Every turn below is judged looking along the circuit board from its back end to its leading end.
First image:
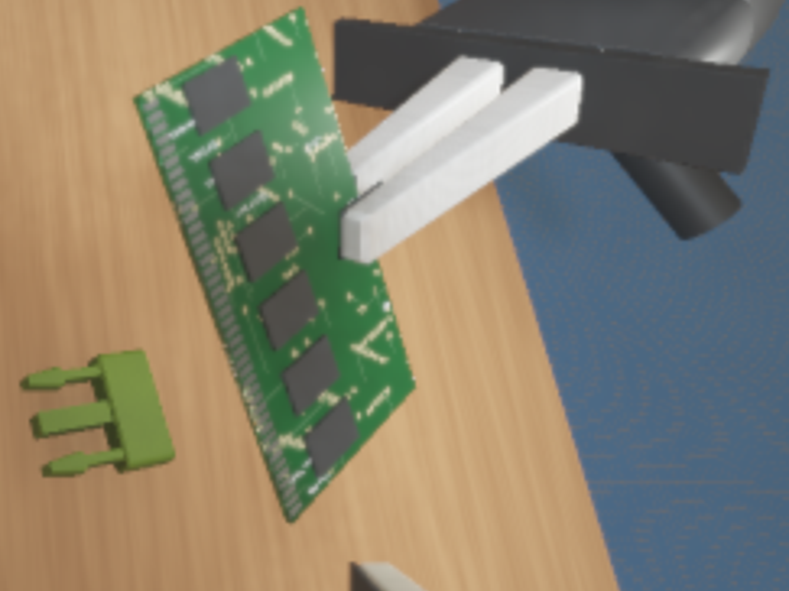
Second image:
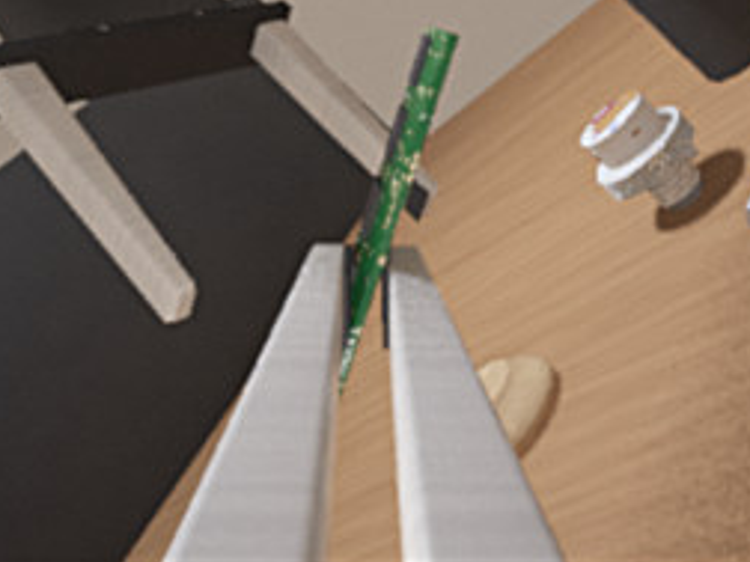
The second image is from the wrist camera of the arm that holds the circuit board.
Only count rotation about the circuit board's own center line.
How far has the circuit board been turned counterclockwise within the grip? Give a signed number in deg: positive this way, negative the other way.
-18
